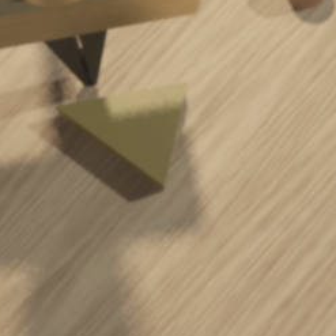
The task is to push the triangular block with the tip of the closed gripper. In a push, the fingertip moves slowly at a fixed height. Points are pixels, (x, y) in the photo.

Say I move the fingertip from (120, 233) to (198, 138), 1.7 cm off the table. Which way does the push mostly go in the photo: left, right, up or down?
up

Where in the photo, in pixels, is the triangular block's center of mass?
(135, 128)

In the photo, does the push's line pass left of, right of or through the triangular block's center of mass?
Right of it

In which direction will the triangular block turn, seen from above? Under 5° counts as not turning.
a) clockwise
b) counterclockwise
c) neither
b
